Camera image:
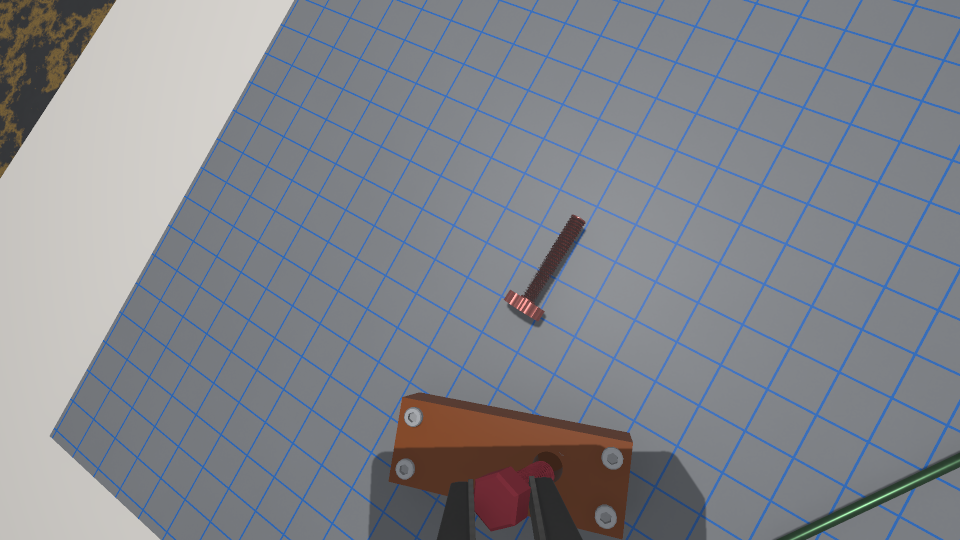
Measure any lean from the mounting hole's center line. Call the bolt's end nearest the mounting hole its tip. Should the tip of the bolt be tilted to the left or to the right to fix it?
The tip should be tilted to the left.
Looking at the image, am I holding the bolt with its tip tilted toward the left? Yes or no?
No
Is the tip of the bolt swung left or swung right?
It's swung right.
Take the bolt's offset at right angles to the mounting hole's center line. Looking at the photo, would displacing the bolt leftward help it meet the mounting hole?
No
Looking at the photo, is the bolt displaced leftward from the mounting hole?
Yes
